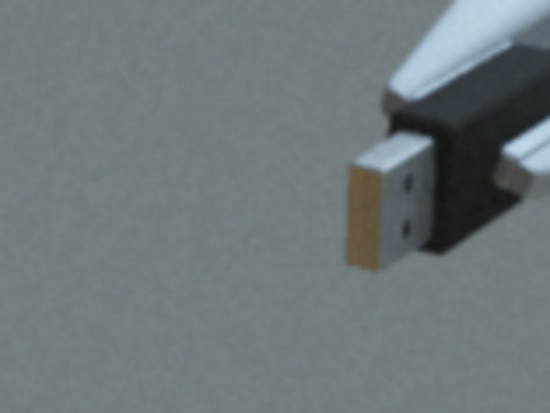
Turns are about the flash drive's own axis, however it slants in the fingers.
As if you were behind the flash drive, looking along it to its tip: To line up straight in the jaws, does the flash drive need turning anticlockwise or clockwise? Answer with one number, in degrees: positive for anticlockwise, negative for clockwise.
+19
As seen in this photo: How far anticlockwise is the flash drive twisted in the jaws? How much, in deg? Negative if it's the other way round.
+19
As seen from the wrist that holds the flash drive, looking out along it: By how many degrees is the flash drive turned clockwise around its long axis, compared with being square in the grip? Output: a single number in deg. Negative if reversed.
+19
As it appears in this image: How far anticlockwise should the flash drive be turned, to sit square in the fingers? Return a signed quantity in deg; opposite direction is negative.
-19
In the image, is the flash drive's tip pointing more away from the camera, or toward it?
Toward
